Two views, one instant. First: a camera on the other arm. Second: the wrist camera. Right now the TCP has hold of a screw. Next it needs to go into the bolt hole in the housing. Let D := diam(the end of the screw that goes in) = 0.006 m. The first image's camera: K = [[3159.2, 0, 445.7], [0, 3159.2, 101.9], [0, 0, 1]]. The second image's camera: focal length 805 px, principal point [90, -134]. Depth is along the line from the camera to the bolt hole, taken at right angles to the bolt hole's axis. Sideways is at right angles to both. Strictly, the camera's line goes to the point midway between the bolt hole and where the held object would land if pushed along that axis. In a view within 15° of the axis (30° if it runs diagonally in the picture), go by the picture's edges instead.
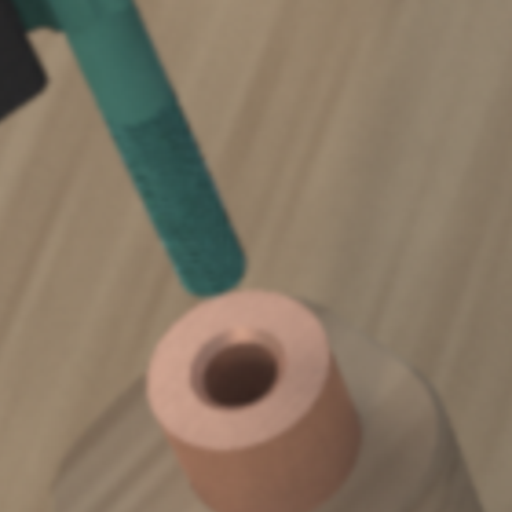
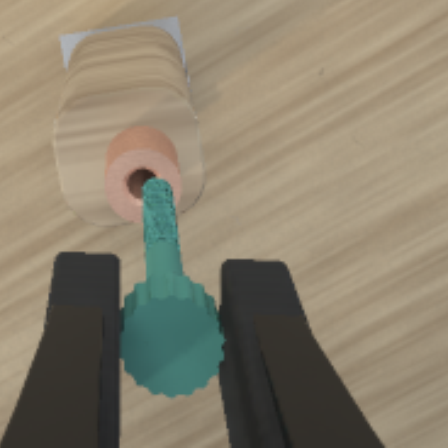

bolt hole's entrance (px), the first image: [237, 368]
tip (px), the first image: [213, 270]
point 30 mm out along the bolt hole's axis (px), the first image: [138, 153]
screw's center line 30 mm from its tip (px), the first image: [110, 41]
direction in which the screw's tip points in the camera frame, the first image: [0.20, 0.61, 0.77]
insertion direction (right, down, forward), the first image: [0.20, 0.61, 0.77]
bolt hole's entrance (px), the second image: [143, 186]
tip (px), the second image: [157, 192]
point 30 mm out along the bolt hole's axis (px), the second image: [147, 268]
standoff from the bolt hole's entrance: 8.8 mm
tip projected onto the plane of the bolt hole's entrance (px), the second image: [155, 171]
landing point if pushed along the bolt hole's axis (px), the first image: [240, 330]

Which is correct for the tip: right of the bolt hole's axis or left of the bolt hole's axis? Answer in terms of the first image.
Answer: right

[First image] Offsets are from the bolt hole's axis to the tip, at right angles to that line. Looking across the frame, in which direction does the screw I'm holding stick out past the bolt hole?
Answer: To the right.

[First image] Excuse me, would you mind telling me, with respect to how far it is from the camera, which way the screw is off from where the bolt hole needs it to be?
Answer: Too far from the camera

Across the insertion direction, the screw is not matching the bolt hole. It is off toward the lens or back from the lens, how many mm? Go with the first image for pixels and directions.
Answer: Back from the lens, 3.5 mm.

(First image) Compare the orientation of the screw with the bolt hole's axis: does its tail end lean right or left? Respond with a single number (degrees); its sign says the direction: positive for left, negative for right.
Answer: 0

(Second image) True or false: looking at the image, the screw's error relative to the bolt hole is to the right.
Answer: True
